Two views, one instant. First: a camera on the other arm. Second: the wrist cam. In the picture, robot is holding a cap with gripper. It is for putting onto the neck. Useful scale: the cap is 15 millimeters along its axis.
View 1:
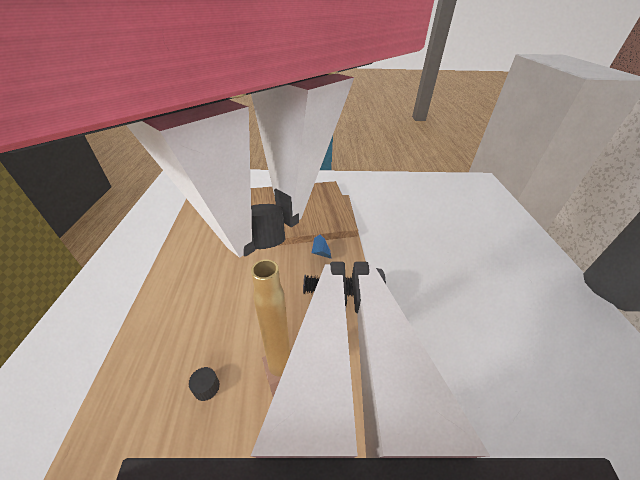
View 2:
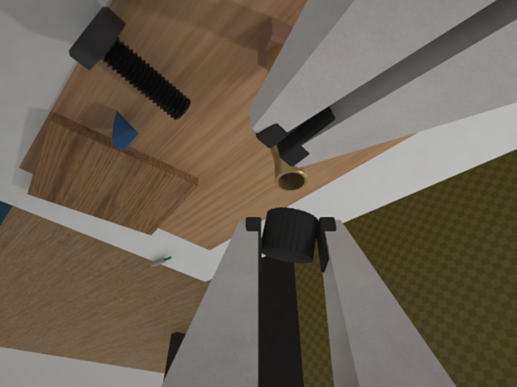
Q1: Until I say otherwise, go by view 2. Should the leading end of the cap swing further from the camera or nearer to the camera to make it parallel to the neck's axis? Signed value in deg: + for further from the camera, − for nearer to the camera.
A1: 14
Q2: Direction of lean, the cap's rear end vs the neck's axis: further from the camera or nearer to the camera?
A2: Further
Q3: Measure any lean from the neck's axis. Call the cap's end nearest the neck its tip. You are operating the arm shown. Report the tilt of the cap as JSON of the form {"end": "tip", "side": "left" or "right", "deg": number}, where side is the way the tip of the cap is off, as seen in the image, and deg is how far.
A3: {"end": "tip", "side": "right", "deg": 14}
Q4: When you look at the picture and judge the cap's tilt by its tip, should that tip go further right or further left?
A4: The tip should go further left.
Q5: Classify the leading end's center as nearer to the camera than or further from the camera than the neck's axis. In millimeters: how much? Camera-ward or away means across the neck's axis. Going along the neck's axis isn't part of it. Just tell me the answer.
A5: Nearer, 2 mm
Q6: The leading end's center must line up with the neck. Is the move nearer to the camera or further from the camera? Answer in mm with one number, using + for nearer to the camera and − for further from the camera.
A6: -2
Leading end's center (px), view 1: (264, 240)
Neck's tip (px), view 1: (264, 268)
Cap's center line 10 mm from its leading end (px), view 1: (261, 219)
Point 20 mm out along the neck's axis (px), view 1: (260, 238)
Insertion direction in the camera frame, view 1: [-0.02, 0.75, 0.66]
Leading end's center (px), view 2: (292, 217)
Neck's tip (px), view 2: (291, 181)
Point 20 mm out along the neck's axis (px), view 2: (294, 221)
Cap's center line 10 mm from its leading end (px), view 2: (287, 243)
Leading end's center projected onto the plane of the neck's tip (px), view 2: (289, 179)
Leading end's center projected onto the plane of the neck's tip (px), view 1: (268, 269)
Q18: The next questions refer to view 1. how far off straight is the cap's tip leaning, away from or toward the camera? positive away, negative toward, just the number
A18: -20°
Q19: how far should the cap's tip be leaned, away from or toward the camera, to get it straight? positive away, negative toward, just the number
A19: +20°
